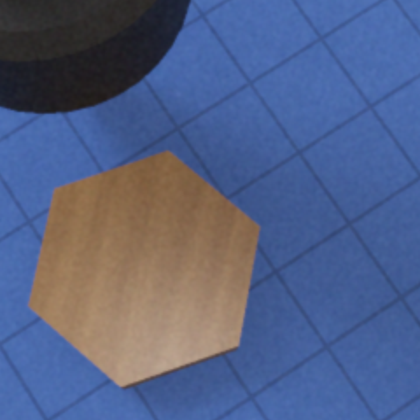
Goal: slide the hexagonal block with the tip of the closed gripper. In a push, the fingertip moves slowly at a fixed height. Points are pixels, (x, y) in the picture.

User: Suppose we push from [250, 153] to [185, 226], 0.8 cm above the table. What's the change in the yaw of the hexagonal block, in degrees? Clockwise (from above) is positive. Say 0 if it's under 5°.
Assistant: 0
